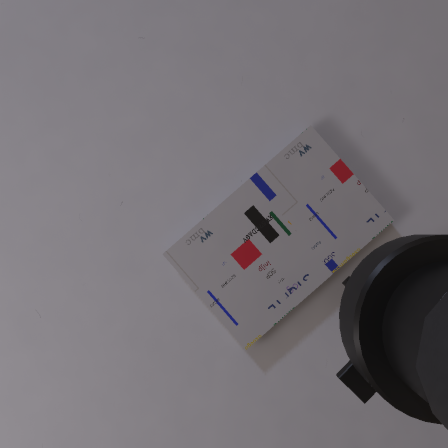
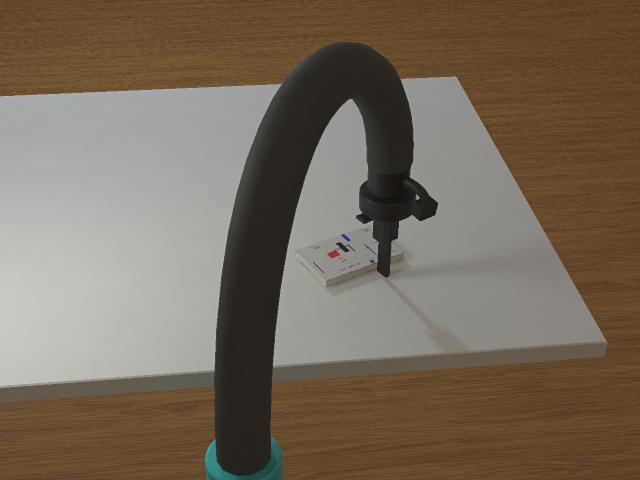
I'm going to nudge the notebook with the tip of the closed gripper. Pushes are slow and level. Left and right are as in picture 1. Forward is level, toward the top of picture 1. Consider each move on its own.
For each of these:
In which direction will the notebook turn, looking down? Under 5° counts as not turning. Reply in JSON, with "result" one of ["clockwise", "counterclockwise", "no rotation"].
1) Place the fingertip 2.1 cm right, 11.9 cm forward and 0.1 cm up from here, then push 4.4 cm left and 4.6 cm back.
{"result": "no rotation"}
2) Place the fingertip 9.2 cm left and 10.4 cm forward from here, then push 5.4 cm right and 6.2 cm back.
{"result": "clockwise"}
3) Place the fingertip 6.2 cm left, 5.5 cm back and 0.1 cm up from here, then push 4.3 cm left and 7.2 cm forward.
{"result": "clockwise"}
